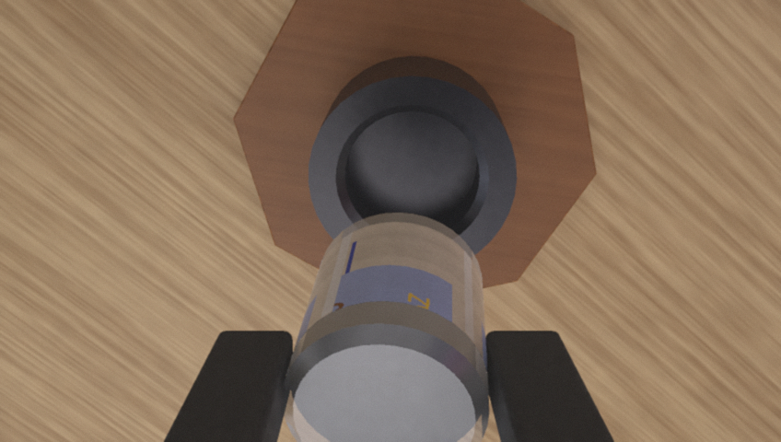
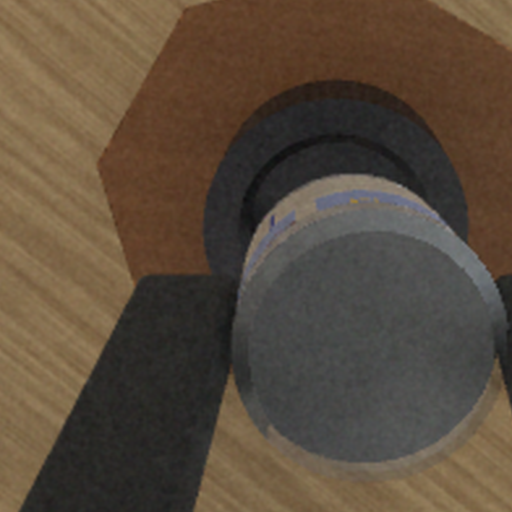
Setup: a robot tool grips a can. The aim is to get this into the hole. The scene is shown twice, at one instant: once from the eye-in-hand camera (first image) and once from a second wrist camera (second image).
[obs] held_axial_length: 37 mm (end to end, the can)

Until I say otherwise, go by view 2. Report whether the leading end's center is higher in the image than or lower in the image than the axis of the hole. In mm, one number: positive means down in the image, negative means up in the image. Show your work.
Leading end at [350, 276], hole at [336, 229]
Gap along the axis ≈ 43.2 mm
Pushed straight in, it lands at [344, 202]
Its miss has a component of 27.1 px up in the image
Scale that way ≈ 5.26 px/mm
Offset = 27.1 / 5.26 = 5.2 mm
=> -5.2
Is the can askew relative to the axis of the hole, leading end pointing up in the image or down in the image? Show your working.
Leading end at [350, 276]
30 mm back along its center line: [367, 333]
If it were straight, that would be at [356, 361]
The difference has a component of 26.6 px up in the image
At about 8.39 px/mm, that's 26.6 / 8.39 = 3.2 mm
Its back end leans asin(3.2 / 30) = 6° that way, so its leading end points down in the image
=> Down
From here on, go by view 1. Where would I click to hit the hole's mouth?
[411, 180]
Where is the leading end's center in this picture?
[400, 280]
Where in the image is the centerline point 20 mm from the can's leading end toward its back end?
[392, 345]
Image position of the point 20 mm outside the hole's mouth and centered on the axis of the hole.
[411, 210]
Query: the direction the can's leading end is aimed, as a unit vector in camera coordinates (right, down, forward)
[0.08, -0.46, 0.89]
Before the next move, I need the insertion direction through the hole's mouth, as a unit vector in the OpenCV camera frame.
[0.04, -0.36, 0.93]
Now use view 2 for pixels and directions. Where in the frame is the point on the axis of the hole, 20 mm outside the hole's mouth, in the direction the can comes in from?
[337, 262]
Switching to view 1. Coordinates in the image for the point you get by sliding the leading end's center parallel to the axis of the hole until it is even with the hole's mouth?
[405, 200]
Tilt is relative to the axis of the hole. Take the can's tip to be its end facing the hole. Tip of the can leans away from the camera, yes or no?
No
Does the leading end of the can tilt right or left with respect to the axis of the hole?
Right
